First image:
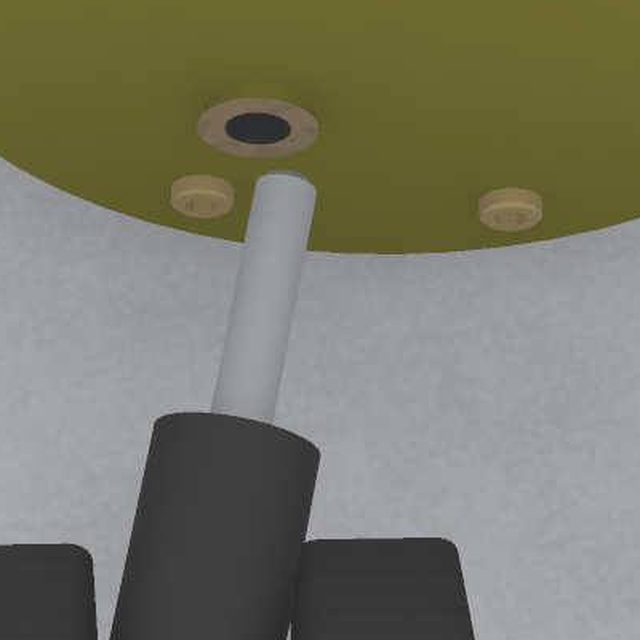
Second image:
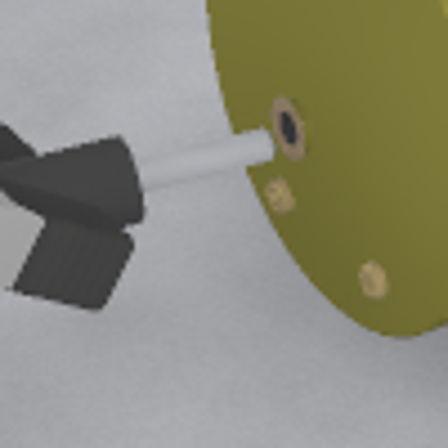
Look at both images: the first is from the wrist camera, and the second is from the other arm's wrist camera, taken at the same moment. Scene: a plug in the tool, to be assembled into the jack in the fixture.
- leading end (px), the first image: x=288, y=179
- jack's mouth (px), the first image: x=257, y=128
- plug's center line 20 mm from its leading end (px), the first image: x=231, y=471
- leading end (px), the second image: x=271, y=143
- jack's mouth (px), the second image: x=288, y=128
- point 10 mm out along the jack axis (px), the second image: x=216, y=150
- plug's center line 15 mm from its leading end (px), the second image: x=153, y=173
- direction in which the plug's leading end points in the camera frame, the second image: [0.91, -0.28, 0.31]
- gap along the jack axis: 3.6 mm
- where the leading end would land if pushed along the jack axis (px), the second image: x=297, y=135
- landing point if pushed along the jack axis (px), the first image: x=290, y=129
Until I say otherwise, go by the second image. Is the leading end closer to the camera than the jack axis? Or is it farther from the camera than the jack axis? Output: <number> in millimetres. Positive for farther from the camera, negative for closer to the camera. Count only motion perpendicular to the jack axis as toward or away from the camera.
-1.8
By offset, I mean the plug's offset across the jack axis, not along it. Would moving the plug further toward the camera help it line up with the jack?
No
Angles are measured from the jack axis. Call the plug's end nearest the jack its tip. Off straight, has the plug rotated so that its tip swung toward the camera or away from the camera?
Toward the camera
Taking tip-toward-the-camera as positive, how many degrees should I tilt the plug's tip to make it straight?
-8.4 degrees
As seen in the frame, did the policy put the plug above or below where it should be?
Below
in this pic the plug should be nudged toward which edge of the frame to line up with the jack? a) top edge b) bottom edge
a
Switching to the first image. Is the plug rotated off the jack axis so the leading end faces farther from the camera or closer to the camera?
closer
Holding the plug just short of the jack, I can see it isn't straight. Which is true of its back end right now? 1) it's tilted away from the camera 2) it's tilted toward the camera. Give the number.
1
